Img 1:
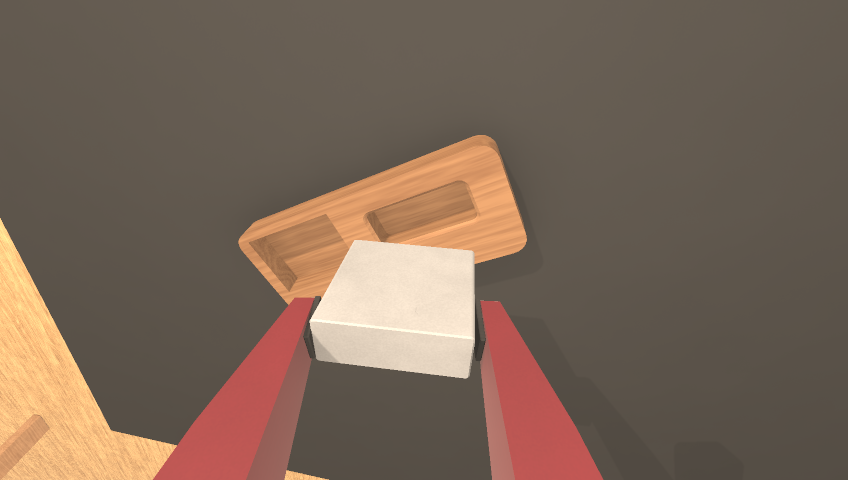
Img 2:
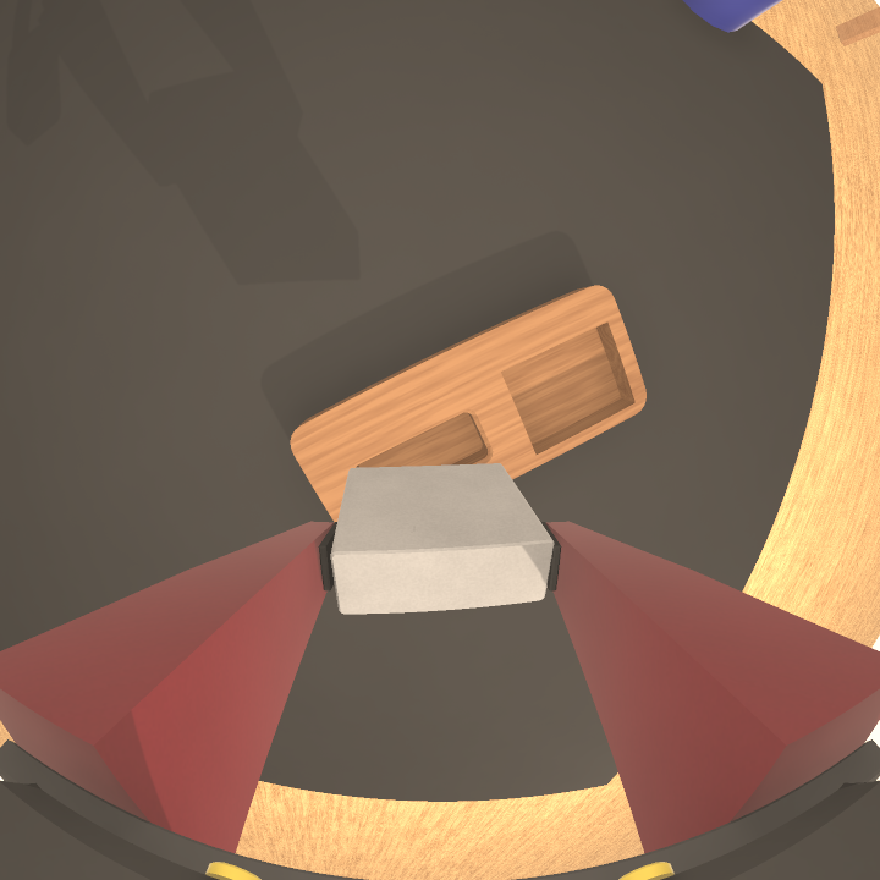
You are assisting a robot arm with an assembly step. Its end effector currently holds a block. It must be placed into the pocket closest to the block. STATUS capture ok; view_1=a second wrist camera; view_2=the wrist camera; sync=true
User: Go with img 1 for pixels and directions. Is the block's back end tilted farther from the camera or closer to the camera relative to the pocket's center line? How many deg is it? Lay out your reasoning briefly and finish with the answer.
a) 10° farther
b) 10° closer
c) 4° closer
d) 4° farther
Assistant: Leading end at [412, 262]
50 mm back along its center line: [393, 337]
If it were straight, that would be at [395, 344]
The difference has a component of 5.7 px closer to the camera
At about 1.73 px/mm, that's 5.7 / 1.73 = 3.3 mm
Its back end leans asin(3.3 / 50) = 4° that way, so its leading end points farther from the camera
=> c
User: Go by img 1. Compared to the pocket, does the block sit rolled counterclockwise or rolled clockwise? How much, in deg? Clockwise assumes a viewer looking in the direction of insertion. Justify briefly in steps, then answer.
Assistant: Across its leading end, its midline runs from [356, 257] to [471, 268]
Matched to the pocket, that would run from [362, 277] to [467, 246]
So it's rolled about 26° clockwise
=> 26° clockwise
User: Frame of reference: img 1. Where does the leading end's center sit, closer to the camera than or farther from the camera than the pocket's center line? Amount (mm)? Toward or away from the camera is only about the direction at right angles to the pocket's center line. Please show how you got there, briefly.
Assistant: Img 1: leading end at [412, 262], pocket at [420, 218]
Img 2: leading end at [426, 491], pocket at [422, 462]
Let g be the gap along the axis, d the offset away from img 1's camera, and s the offset to the right in img 1
s ≈ 0.9 mm
In img 1 it looks 22.2 mm out along the axis: 0.53 g + 0.85 d = 22.2
In img 2 it looks 10.9 mm out along the axis: 0.31 g - 0.9 d - 0.31 s = 10.9
Solving: g = 39.8 mm, d = 1.3 mm
=> 1.3 mm farther
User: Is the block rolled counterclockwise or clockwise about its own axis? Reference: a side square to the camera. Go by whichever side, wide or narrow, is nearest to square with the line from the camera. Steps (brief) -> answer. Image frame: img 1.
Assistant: Across its leading end, its midline runs from [356, 257] to [471, 268]
Square to the camera, that would run from [356, 248] to [469, 276]
So it's rolled about 10° counterclockwise
=> Counterclockwise
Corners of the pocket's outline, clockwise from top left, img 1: [364, 216], [463, 181], [478, 219], [383, 249]
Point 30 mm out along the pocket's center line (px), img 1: [414, 248]
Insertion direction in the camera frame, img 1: [0.10, -0.57, 0.82]
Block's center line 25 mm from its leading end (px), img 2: [433, 523]
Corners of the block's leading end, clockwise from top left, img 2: [350, 468], [501, 464], [497, 510], [353, 516]
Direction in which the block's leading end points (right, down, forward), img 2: [-0.12, -0.32, 0.94]
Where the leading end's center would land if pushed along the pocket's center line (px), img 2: [420, 459]
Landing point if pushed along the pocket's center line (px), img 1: [421, 220]
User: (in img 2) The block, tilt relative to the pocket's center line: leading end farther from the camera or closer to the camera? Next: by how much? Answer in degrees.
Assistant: 4° closer
